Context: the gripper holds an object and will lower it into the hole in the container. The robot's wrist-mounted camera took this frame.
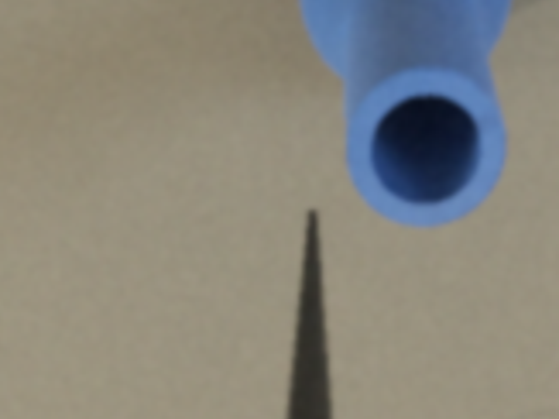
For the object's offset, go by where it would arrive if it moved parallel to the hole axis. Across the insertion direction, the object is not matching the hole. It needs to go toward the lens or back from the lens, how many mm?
Toward the lens, 4 mm.
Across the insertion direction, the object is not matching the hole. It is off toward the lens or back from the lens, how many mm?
Back from the lens, 4 mm.
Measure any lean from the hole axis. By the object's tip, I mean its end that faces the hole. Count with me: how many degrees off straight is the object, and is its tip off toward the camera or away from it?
13 degrees, toward the camera.
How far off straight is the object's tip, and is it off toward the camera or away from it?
13°, toward the camera
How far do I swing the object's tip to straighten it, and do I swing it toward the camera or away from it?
13°, away from the camera
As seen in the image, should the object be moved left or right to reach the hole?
Right
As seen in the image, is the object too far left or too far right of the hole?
Too far left
